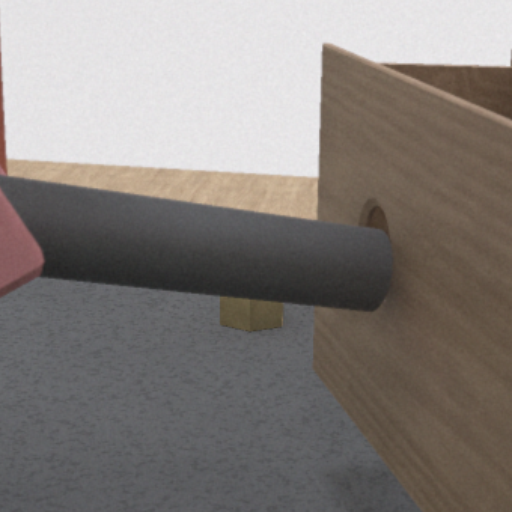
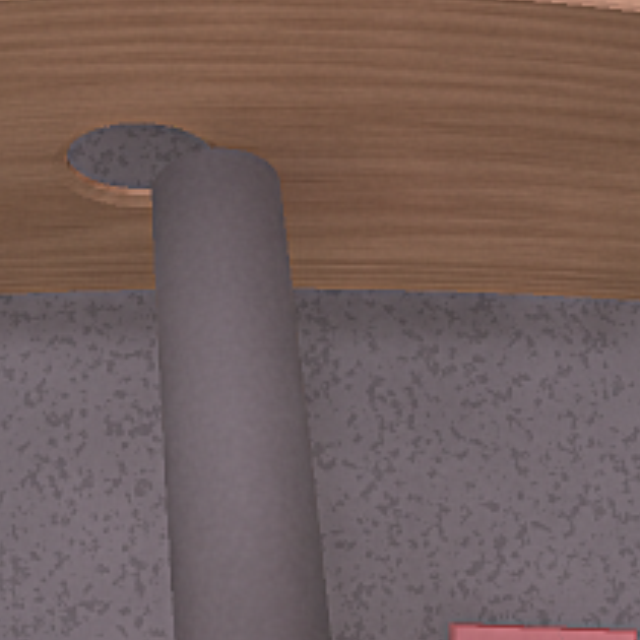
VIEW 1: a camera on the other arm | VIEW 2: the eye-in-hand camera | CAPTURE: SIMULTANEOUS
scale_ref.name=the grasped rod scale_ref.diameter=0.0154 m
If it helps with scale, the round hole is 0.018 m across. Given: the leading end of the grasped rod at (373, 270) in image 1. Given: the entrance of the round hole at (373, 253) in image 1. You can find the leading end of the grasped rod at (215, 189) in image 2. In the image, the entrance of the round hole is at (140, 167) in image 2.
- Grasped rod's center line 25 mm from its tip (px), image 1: (243, 254)
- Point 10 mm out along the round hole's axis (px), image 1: (322, 255)
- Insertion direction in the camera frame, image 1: [0.91, -0.06, 0.40]
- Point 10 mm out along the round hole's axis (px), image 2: (137, 241)
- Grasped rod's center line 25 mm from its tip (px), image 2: (230, 370)
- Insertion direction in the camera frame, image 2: [0.00, -0.99, 0.11]
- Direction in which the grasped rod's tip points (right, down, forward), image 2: [-0.08, -0.95, 0.29]
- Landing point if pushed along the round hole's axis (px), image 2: (216, 169)
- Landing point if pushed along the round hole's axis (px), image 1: (388, 270)

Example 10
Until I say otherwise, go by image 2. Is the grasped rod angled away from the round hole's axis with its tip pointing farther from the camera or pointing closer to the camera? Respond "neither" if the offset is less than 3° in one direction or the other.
Farther

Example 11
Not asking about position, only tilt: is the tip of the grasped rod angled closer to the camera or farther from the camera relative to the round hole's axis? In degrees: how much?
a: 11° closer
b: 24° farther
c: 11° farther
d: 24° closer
c

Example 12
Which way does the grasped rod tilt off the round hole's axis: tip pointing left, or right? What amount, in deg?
4° left
